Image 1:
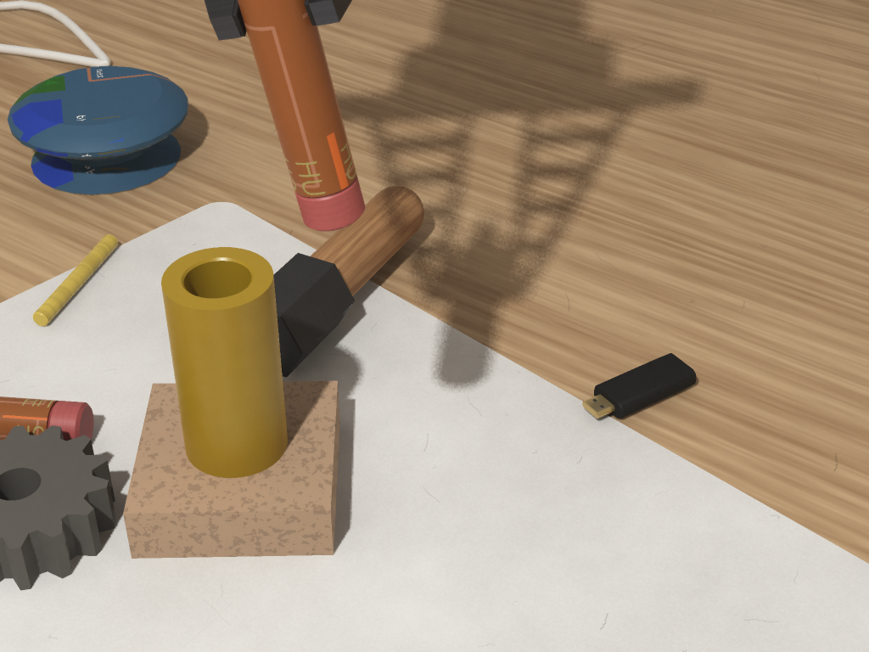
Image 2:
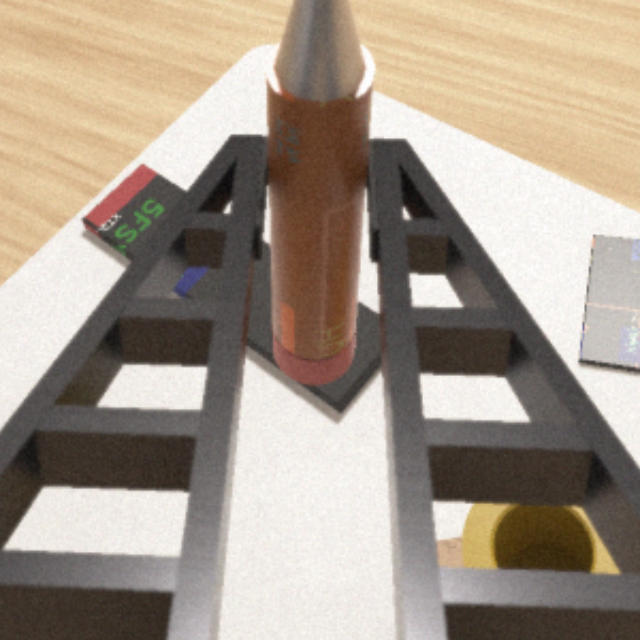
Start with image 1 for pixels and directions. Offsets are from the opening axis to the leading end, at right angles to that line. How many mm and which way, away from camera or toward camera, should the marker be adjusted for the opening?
30.7 mm away from the camera.

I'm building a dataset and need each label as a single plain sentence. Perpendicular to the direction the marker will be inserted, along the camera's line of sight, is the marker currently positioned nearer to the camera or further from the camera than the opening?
It is positioned nearer to the camera.

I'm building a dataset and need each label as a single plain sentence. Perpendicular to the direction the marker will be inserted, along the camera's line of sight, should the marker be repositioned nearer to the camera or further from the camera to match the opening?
It should be repositioned further from the camera.

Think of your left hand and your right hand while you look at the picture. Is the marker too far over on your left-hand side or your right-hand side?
It's too far over on the right-hand side.

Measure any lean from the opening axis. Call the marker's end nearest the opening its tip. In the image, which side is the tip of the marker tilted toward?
Right

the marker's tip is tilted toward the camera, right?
yes

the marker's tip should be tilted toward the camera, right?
no
